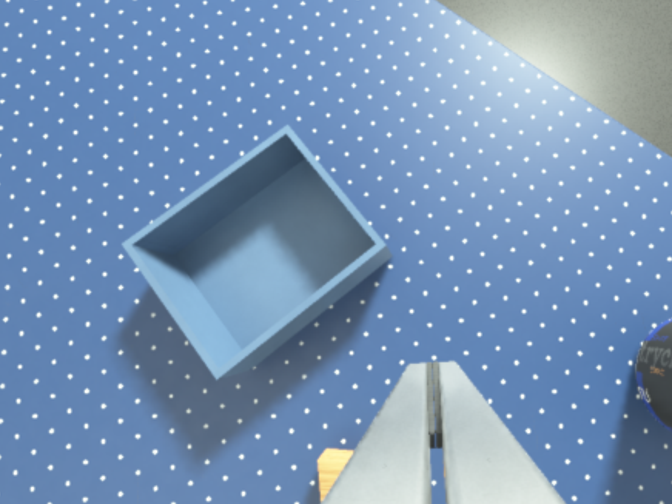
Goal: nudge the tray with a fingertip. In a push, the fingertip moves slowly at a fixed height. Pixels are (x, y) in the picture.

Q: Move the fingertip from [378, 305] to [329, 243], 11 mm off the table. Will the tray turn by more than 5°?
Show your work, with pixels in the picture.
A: In the picture, it goes mostly up.
The center of mass is at [272, 252].
The push's line passes right of the center of mass.
Pushing up, right of the center of mass, turns it counterclockwise.
Answer: Yes.
